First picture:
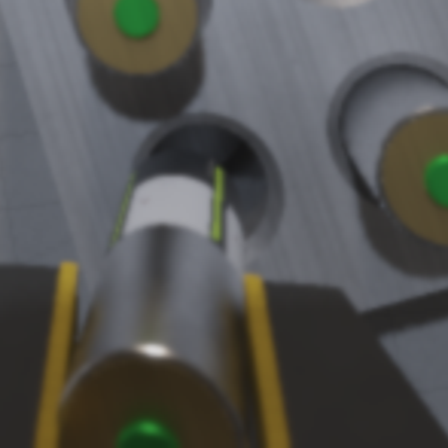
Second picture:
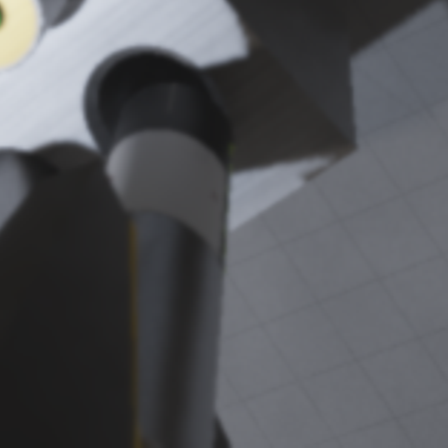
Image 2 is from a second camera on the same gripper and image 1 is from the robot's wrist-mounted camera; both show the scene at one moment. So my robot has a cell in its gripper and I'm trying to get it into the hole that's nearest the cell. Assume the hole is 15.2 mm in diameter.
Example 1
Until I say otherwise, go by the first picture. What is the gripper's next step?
Swing the cell's tail end 4.6° right, pivoting on its tip. Move the cell 3.0 mm right and 1.7 mm closer to the camera. Then slide it straight in.
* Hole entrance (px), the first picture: [205, 191]
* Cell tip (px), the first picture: [182, 210]
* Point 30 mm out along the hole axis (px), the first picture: [223, 302]
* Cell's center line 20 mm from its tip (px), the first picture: [173, 280]
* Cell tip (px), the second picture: [175, 132]
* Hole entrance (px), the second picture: [152, 114]
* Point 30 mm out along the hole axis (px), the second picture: [104, 263]
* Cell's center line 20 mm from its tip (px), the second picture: [157, 241]
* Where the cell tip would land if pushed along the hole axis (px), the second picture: [176, 130]
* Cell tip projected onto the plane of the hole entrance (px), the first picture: [182, 208]
